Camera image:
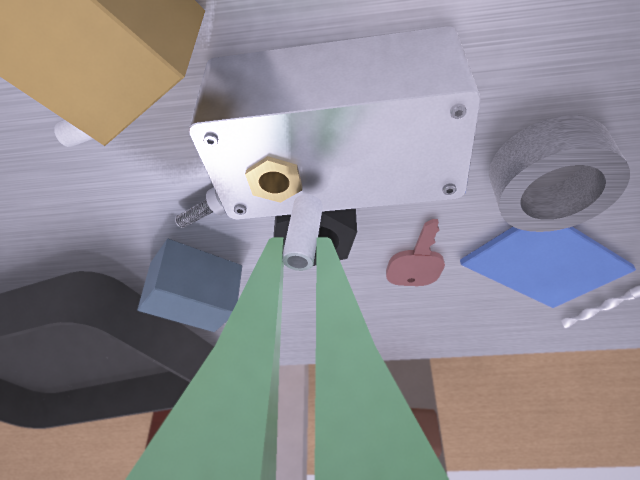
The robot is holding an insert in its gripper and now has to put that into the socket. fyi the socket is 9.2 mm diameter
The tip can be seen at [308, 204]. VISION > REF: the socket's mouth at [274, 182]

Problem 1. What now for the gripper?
Tilt the insert's back end 7.0 degrees to the right, pivoting on its tip. Shift the insert 10.6 mm to the left and 5.2 mm toward the viewer. Then slide it straight in.

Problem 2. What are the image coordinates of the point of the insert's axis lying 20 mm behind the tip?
[298, 257]

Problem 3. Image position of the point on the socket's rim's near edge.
[274, 171]

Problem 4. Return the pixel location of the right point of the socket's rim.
[289, 183]

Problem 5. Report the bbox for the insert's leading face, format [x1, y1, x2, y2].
[293, 194, 322, 214]

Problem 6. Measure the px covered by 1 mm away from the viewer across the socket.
2.4

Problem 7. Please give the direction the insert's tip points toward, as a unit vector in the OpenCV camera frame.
[0.12, -0.78, 0.62]

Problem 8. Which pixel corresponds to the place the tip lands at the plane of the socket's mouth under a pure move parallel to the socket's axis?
[308, 196]
